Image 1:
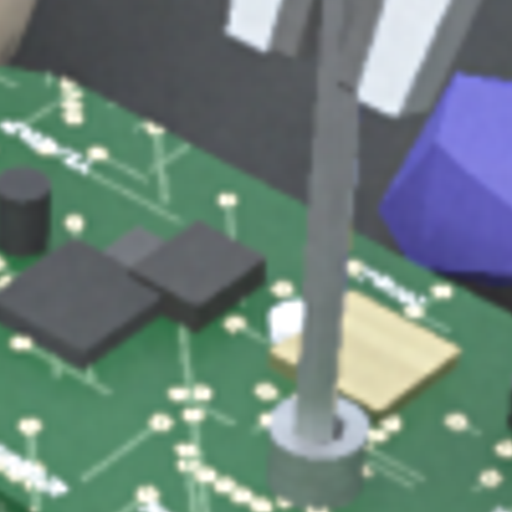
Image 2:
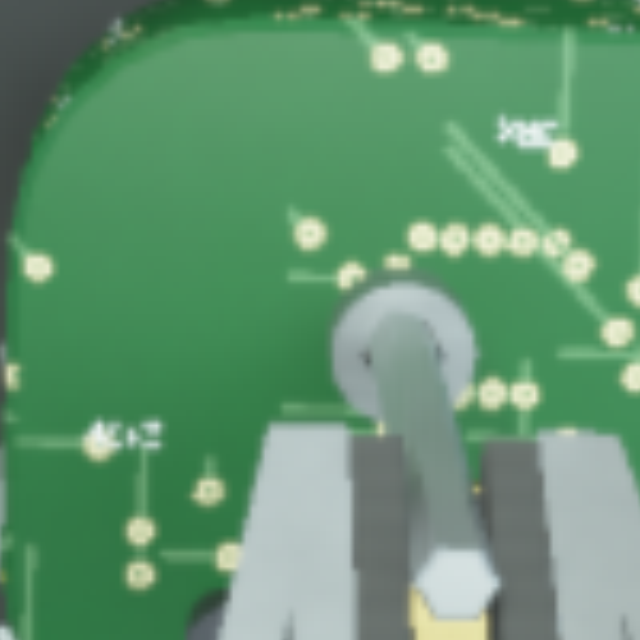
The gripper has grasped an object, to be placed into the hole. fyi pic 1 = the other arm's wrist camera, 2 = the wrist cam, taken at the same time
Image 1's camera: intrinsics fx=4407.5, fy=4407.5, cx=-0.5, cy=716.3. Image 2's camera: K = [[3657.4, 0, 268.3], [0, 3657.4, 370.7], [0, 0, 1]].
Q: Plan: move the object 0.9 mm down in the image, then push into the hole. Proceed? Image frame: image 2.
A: Yes. It's already straight, so go ahead.
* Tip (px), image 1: [314, 431]
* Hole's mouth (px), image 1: [319, 426]
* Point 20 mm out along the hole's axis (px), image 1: [336, 202]
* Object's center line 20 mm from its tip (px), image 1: [330, 207]
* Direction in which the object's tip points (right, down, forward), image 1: [-0.01, 0.72, 0.69]
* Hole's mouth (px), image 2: [403, 355]
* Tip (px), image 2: [400, 339]
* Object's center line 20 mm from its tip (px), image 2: [422, 435]
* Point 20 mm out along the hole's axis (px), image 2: [425, 453]
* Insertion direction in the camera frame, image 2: [-0.01, -0.22, 0.98]
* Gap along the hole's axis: 0.1 mm
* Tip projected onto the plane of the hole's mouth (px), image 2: [400, 338]
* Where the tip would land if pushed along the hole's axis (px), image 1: [313, 432]
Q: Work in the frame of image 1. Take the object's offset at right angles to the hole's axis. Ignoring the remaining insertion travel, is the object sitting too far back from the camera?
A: No.
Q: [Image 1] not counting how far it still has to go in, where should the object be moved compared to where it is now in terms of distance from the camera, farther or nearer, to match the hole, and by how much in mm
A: farther, 0.8 mm
